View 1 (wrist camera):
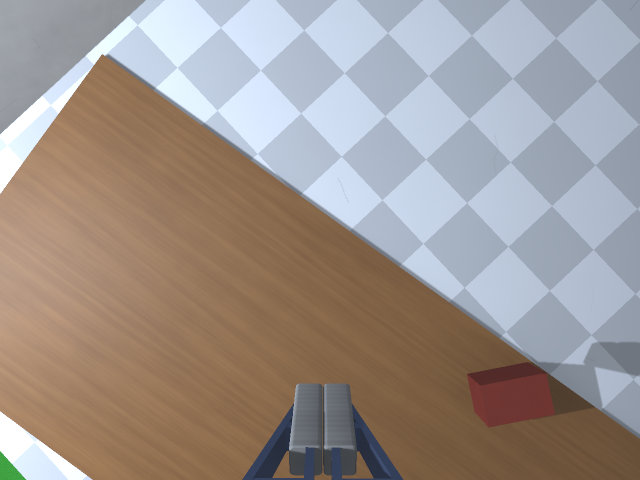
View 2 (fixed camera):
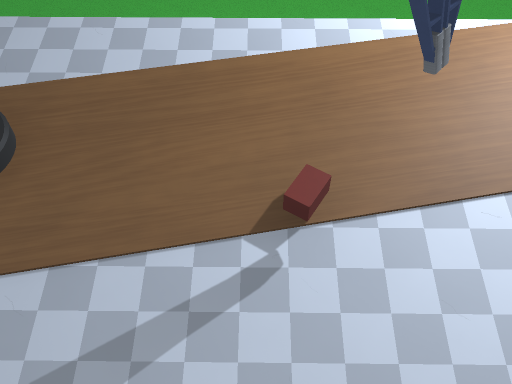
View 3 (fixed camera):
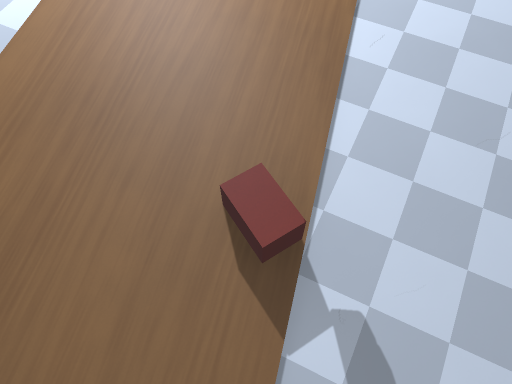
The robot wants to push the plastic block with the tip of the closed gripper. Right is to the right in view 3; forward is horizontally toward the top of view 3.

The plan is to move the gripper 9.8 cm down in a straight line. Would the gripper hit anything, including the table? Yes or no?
Yes
